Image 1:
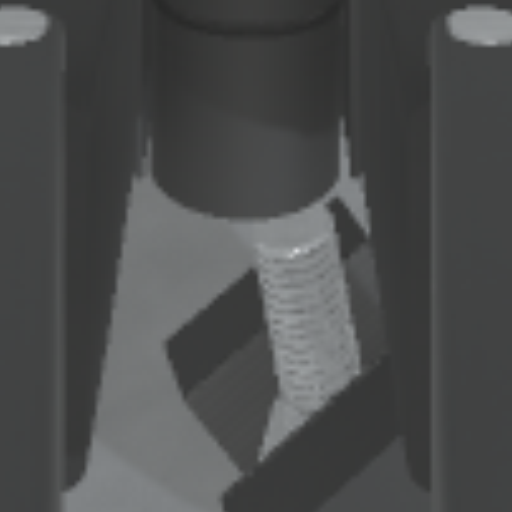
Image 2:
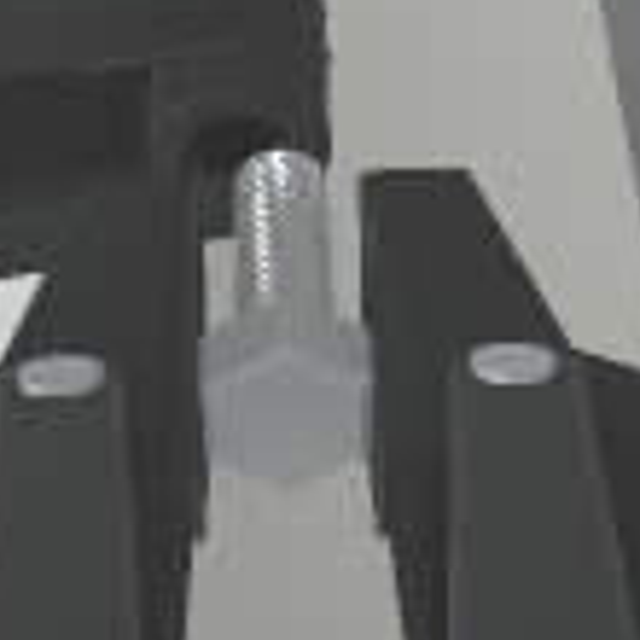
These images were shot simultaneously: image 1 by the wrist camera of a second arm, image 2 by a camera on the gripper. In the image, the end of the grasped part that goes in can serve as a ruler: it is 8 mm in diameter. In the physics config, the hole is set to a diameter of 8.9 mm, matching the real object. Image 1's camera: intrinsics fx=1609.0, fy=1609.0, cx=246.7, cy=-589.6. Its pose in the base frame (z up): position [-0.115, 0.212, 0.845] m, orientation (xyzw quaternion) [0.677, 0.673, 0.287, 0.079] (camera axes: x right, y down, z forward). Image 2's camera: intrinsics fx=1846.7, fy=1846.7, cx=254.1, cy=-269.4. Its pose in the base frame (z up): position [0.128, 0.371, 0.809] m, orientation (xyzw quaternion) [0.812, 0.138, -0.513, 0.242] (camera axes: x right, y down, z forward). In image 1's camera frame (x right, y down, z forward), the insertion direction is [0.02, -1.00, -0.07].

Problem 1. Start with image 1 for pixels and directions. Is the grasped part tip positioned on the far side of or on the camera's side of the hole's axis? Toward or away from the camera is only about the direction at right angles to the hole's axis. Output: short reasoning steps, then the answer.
Image 1: tip at [291, 223], hole at [244, 168]
Image 2: tip at [280, 183], hole at [238, 155]
Let g be the gap along the axis, d the offset away from image 1's camera, and s the offset to the right in image 1
s ≈ 4.4 mm
In image 1 it looks 4.5 mm out along the axis: 0.87 g - 0.49 d + 0.01 s = 4.5
In image 2 it looks 3.6 mm across the axis (right is positive): 0.94 d - 0.34 s = 3.6
Solving: g = 8.2 mm, d = 5.4 mm
=> Far side
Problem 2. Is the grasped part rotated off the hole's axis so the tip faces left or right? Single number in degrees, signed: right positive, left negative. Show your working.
Tip at [291, 223]
10 mm back along its center line: [309, 320]
If it were straight, that would be at [288, 326]
The difference has a component of 20.8 px right
At about 10.66 px/mm, that's 20.8 / 10.66 = 2.0 mm
Its rear end leans asin(2.0 / 10) = 12° that way, so its tip points left
=> -12
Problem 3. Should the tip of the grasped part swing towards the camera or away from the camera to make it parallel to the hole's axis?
Away
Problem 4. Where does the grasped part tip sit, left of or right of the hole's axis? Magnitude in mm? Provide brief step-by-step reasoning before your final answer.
Tip at [291, 223], hole at [244, 168]
Gap along the axis ≈ 8.1 mm
Pushed straight in, it lands at [293, 139]
Its miss has a component of 47.9 px right
Scale that way ≈ 10.95 px/mm
Offset = 47.9 / 10.95 = 4.4 mm
=> 4.4 mm right
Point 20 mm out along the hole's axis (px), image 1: [240, 382]
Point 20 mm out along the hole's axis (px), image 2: [238, 343]
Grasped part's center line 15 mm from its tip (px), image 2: [284, 305]
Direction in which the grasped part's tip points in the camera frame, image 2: [-0.01, -0.42, 0.91]
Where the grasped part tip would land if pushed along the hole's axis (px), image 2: [278, 111]
